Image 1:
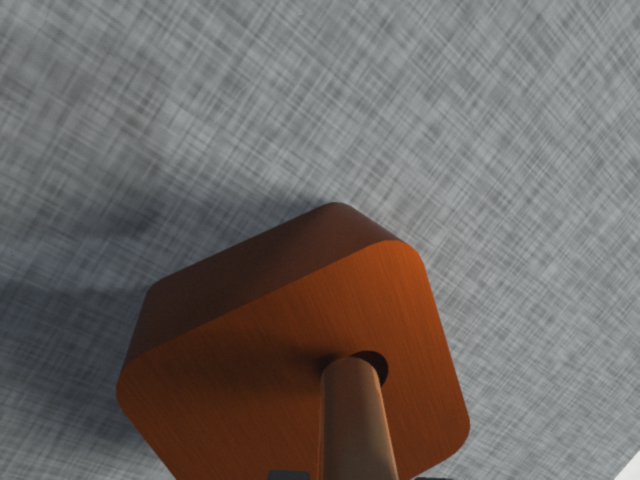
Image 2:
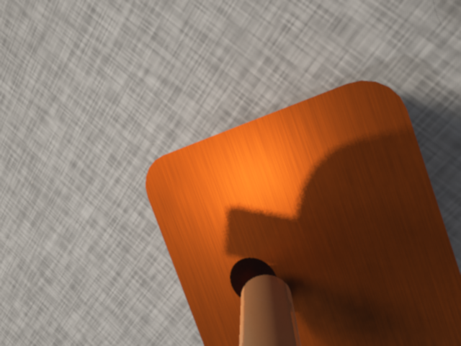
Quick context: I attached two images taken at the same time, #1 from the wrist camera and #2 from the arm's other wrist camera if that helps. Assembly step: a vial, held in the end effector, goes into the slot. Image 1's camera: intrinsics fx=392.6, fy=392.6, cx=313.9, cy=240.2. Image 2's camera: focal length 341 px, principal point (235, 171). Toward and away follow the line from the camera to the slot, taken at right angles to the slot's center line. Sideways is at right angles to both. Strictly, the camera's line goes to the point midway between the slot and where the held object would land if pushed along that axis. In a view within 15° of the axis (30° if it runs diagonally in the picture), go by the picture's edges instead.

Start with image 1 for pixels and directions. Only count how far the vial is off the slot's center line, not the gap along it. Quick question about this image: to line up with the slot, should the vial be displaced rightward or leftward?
It should be displaced rightward.

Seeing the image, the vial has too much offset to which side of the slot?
The left

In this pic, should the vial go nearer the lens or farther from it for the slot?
Farther

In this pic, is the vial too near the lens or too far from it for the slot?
Too near

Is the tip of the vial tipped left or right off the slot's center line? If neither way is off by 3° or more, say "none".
Right

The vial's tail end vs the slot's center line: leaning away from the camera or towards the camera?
Towards

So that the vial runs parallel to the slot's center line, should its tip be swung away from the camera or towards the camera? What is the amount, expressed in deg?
Towards, 11°
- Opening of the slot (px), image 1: (362, 375)
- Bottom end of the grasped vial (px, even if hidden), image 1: (349, 380)
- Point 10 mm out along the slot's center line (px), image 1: (377, 401)
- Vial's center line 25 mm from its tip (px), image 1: (355, 461)
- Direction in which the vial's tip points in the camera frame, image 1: [0.04, -0.25, 0.97]
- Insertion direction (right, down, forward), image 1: [-0.25, -0.31, 0.92]
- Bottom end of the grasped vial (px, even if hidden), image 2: (265, 295)
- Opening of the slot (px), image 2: (253, 281)
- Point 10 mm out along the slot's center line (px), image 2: (243, 298)
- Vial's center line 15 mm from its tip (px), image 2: (268, 332)
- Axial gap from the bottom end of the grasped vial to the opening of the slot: 3.2 mm
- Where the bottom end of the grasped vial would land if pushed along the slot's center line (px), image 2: (268, 289)
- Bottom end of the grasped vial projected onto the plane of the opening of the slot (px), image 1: (345, 372)

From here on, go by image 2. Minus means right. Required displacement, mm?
5.0 mm

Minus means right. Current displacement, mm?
-5.0 mm
